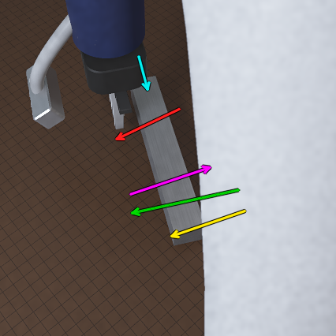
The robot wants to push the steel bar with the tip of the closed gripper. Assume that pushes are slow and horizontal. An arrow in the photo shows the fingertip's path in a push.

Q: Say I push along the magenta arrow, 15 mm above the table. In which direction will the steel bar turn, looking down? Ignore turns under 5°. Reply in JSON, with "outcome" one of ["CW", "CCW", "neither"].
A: {"outcome": "CCW"}
